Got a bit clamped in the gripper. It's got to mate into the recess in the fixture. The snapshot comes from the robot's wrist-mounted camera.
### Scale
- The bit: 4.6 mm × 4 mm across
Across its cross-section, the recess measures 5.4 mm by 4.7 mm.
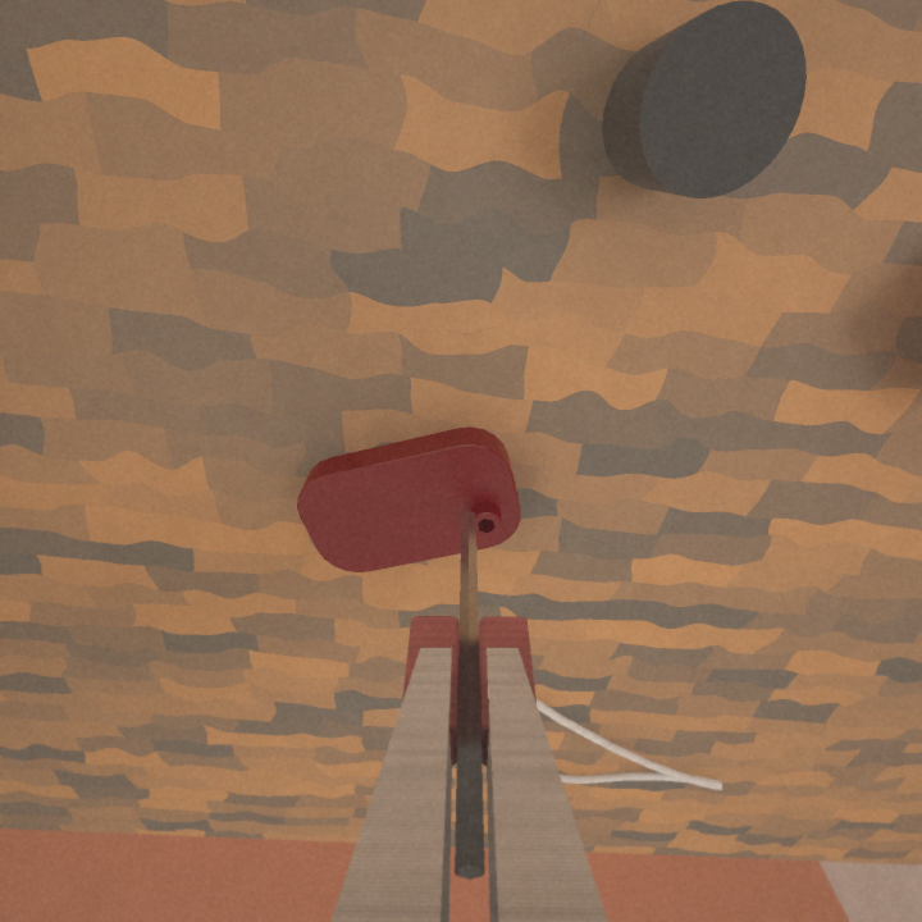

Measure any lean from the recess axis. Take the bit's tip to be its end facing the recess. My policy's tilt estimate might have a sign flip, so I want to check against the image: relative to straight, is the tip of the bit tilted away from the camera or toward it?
The tip is tilted away from the camera.

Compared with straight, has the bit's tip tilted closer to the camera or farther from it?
Farther from the camera.

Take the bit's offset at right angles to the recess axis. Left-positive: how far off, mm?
5 mm

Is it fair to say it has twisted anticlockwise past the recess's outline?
No

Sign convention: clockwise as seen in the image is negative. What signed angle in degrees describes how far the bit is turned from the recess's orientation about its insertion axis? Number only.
-14

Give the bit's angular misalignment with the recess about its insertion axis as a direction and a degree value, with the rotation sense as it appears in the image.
clockwise 14 deg

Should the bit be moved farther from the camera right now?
Yes

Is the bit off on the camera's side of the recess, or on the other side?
the camera's side
